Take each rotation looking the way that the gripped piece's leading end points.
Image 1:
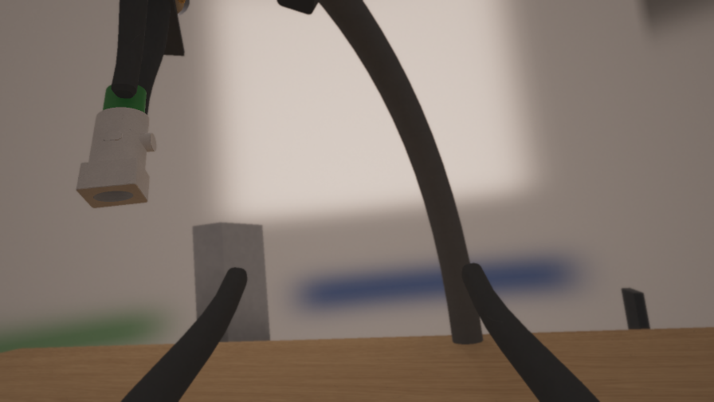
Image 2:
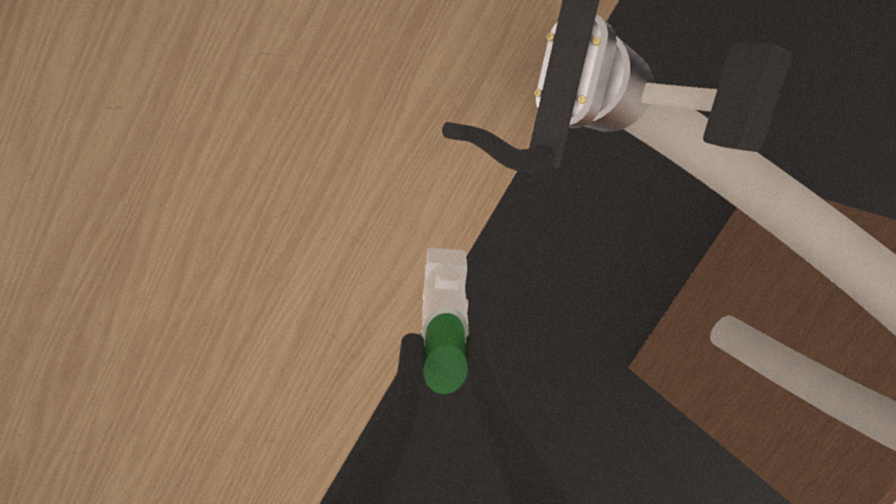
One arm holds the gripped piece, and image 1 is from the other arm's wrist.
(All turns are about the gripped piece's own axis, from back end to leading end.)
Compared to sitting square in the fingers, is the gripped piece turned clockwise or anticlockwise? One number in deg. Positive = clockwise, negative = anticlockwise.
6
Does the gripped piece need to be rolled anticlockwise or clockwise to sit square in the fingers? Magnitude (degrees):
anticlockwise, 6°
